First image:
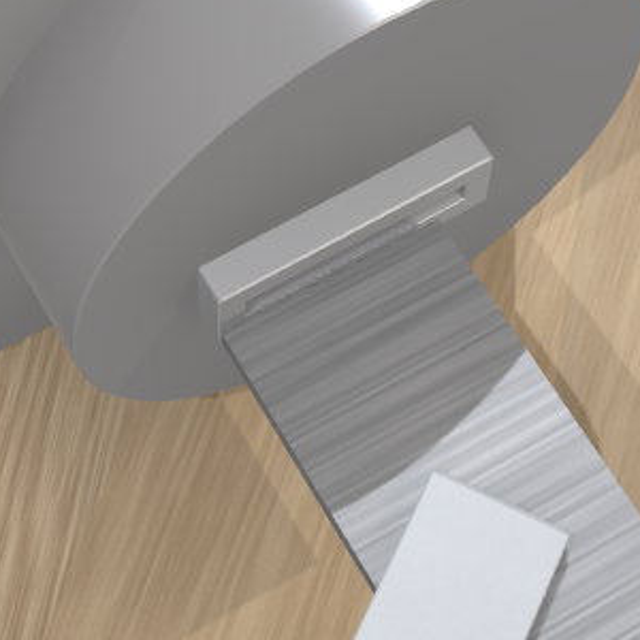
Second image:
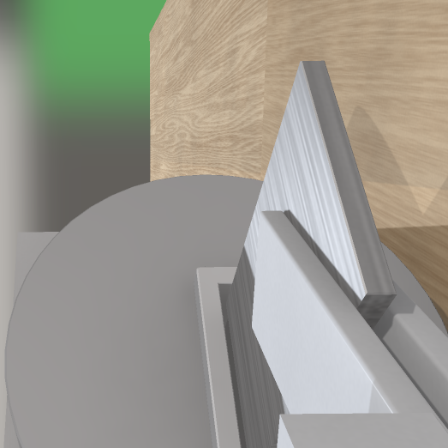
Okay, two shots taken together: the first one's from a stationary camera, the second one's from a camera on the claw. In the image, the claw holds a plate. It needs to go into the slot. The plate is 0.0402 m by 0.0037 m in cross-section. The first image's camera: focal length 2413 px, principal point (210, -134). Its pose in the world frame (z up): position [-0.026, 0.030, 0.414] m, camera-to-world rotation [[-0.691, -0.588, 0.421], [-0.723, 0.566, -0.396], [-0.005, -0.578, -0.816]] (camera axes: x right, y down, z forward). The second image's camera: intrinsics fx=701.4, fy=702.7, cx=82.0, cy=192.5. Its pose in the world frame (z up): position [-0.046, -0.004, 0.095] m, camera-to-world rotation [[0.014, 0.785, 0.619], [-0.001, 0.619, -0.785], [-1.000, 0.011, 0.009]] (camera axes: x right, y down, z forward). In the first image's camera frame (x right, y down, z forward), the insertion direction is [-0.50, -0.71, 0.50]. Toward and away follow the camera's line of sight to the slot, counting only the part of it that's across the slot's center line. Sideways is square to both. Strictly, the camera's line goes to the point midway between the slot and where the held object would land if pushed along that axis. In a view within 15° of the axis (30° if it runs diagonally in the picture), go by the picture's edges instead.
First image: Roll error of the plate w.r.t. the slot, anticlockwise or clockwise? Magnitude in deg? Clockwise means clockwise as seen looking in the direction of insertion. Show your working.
Across its tip, its midline runs from (221, 337) to (436, 224)
Matched to the slot, that would run from (221, 337) to (436, 224)
So it's rolled about 0°
Final answer: 0°
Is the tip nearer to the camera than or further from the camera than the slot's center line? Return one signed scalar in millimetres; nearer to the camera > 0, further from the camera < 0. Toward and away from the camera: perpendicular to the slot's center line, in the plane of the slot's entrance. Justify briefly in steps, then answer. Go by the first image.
The first image: tip at (330, 279), slot at (357, 249)
The second image: tip at (245, 384), slot at (240, 361)
Let g be the gap along the axis, d the offset away from the first image's camera, and s the offset to the right in the first image
s ≈ -6.3 mm
In the first image it looks 1.6 mm out along the axis: 0.93 g + 0.36 d = 1.6
In the second image it looks 2.8 mm across the axis (right is positive): 0.73 d - 0.68 s = 2.8
Solving: g = 2.5 mm, d = -2.0 mm
Final answer: 2.0
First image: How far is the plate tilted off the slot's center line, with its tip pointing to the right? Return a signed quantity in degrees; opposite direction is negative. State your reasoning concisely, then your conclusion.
Tip at (330, 279)
50 mm back along its center line: (502, 545)
If it were straight, that would be at (504, 544)
The difference has a component of 3.0 px to the left
At about 6.69 px/mm, that's 3.0 / 6.69 = 0.4 mm
Its tail end leans asin(0.4 / 50) = 0° that way
Final answer: 0
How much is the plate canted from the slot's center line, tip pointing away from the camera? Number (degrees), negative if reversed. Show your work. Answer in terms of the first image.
If it were straight, the plate would be seen about 69° from end-on
It's seen about 69° from end-on
Its tail end leans 69 - 69 = 0°
Final answer: 0
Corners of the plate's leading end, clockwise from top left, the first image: (221, 332), (437, 219), (436, 229), (221, 341)
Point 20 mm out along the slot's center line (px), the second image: (256, 320)
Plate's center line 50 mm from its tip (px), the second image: (296, 267)
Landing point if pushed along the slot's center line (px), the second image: (243, 389)
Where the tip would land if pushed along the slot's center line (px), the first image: (322, 267)
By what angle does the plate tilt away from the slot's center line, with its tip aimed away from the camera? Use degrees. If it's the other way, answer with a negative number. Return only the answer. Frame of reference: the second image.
1
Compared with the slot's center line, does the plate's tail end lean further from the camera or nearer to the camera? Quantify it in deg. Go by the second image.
Nearer, 1°
